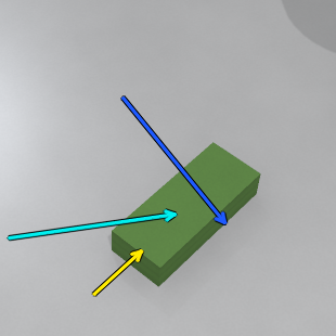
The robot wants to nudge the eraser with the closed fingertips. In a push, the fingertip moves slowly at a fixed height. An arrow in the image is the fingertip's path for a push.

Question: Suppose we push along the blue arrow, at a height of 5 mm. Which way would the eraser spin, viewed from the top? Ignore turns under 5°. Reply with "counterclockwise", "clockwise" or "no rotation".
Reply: clockwise
